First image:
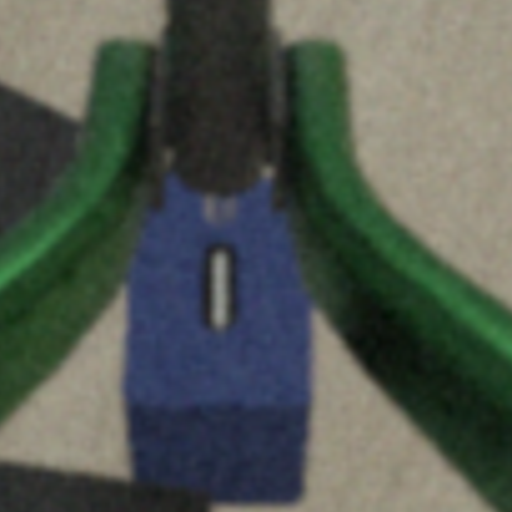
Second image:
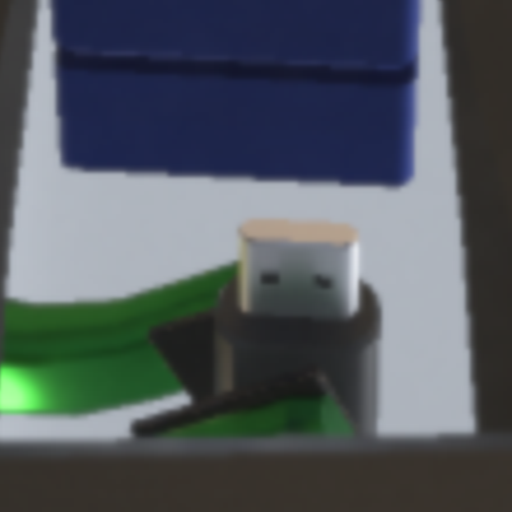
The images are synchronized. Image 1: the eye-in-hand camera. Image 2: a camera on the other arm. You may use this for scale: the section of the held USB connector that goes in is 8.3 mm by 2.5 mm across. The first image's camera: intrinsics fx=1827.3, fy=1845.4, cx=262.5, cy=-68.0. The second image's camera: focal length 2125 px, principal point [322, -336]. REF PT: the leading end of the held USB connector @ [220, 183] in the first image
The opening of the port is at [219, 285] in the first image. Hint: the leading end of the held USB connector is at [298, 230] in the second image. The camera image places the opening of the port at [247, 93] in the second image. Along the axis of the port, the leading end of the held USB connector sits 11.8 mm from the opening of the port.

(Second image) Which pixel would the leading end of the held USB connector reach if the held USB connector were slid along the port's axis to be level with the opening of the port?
[299, 95]
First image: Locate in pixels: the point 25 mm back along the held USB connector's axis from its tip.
[219, 8]
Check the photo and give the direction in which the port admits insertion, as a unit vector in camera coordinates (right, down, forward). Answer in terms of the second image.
[0.01, -0.88, -0.47]
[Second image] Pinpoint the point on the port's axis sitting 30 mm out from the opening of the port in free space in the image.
[250, 417]
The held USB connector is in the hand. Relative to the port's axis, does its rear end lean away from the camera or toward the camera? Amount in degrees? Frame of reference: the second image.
0.0°
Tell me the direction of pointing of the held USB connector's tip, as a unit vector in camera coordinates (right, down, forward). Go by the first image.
[-0.02, 0.62, 0.78]
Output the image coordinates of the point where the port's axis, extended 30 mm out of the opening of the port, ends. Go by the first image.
[219, 97]
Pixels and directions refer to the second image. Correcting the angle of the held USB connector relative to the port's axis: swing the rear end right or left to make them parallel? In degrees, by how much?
0.0°
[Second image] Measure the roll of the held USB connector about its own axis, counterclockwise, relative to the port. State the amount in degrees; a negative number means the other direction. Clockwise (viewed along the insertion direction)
0.0
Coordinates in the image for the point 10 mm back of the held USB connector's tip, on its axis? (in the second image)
[298, 337]
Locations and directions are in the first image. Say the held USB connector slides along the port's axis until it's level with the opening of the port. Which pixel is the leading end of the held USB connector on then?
[220, 251]
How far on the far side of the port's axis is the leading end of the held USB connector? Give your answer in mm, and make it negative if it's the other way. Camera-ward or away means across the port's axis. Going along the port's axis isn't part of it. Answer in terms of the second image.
-0.3
